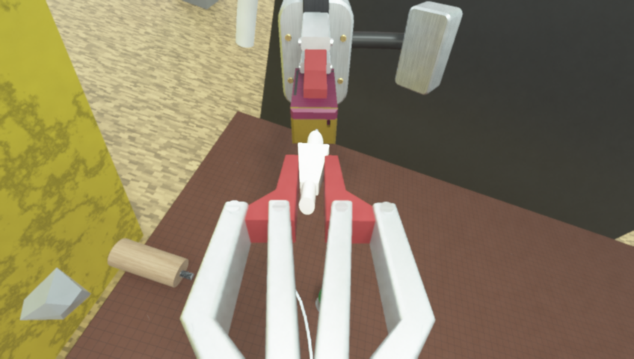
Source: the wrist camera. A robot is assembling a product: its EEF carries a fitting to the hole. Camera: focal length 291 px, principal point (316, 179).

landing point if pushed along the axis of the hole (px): (316, 113)
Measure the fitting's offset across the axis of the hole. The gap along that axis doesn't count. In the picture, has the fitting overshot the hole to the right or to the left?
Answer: It has overshot to the left.
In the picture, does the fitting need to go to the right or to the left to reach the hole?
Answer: It needs to go to the right.
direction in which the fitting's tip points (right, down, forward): [0.08, -0.70, 0.71]
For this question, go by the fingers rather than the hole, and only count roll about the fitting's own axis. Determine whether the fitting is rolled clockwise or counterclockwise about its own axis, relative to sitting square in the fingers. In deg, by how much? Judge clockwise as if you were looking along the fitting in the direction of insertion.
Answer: Can't tell exactly from this view: probably between 16 degrees clockwise and 17 degrees counterclockwise. I'd look again from closer, or from another side.
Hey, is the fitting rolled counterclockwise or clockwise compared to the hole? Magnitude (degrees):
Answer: Hard to tell from this view: probably between 26 degrees clockwise and 7 degrees counterclockwise. A closer look or another angle would help.
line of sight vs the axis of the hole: 34 degrees
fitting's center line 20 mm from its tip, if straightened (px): (316, 159)
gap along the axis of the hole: 1.81 cm
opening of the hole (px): (328, 123)
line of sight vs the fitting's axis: 36 degrees
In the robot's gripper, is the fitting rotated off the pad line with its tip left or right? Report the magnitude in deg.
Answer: 4 degrees right
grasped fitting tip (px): (316, 133)
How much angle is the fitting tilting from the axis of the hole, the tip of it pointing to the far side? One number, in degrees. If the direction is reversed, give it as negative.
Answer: 0
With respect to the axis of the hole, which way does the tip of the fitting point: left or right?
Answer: right
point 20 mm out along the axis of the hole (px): (329, 145)
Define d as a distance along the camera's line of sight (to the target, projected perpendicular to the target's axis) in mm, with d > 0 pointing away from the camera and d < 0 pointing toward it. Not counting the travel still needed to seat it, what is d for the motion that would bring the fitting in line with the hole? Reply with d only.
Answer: 6.7
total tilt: 4 degrees
